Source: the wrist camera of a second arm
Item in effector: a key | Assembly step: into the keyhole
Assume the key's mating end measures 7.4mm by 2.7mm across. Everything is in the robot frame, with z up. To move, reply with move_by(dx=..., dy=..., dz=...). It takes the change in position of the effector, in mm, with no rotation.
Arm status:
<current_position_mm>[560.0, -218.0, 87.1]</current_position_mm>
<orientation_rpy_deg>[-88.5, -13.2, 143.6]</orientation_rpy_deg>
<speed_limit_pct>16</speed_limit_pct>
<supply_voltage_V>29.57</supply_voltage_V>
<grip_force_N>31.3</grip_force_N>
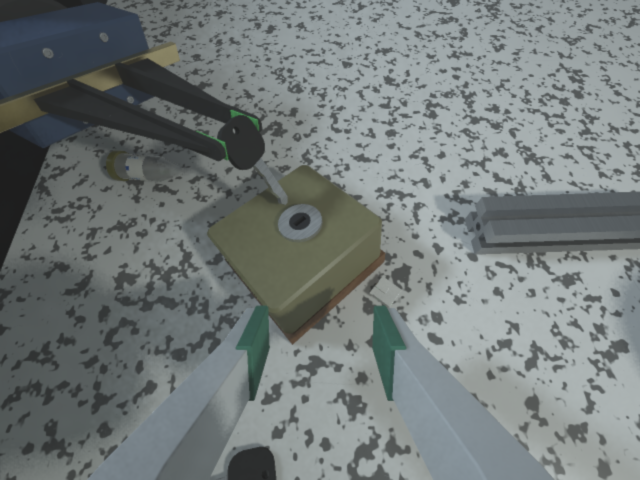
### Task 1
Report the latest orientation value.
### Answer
[-88.5, -13.2, 143.6]
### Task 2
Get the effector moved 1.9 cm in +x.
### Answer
move_by(dx=19.0, dy=0.0, dz=0.0)
